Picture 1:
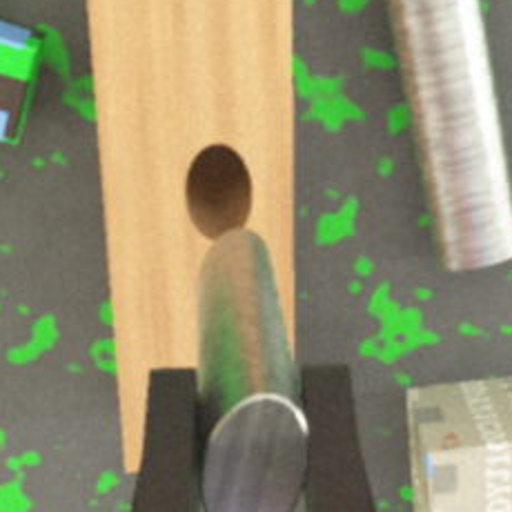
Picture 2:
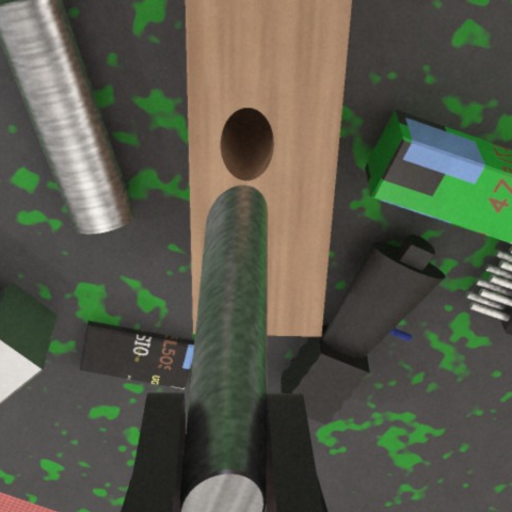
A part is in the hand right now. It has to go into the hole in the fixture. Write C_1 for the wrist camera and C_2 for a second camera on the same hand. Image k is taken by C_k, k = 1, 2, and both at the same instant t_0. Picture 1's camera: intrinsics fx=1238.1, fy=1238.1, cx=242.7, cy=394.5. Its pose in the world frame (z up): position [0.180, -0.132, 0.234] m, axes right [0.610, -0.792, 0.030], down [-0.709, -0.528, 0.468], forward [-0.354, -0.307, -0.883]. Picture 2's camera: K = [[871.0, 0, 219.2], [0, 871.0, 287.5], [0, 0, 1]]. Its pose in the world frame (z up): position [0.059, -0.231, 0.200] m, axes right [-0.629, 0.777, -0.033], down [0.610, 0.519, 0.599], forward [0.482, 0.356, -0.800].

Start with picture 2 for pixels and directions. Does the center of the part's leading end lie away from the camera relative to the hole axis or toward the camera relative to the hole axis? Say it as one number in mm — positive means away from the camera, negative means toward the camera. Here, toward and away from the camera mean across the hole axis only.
-2

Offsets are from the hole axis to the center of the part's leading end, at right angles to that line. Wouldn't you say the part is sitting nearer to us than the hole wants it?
Yes

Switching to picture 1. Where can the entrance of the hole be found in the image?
(218,193)

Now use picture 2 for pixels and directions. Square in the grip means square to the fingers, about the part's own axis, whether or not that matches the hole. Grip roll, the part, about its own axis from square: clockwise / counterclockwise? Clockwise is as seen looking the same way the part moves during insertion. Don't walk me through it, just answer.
Clockwise

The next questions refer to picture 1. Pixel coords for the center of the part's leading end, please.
(234,282)

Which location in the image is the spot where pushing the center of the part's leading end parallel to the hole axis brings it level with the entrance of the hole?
(229,205)

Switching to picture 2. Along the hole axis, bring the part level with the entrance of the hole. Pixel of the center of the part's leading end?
(239,136)

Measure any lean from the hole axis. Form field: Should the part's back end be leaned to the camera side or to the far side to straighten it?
The back end should be leaned 4.8° to the camera side.

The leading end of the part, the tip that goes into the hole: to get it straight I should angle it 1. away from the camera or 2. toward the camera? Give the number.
1

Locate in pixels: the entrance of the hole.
(247,145)

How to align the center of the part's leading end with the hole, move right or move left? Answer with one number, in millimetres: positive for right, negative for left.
2

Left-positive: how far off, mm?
2 mm

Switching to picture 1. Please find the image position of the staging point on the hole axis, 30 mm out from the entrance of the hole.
(221,258)

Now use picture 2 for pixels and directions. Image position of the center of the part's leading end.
(236,221)

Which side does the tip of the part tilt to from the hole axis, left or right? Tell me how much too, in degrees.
Right, 0.7 degrees

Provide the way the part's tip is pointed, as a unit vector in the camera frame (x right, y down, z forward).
[0.05, -0.66, 0.75]

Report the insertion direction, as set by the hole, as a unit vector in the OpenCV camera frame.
[0.03, -0.60, 0.80]

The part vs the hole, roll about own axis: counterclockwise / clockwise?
Clockwise

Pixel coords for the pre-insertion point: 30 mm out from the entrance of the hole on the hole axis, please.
(245,219)

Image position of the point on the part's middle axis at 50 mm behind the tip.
(225,437)

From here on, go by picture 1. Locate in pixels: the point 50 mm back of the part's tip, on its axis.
(249,422)
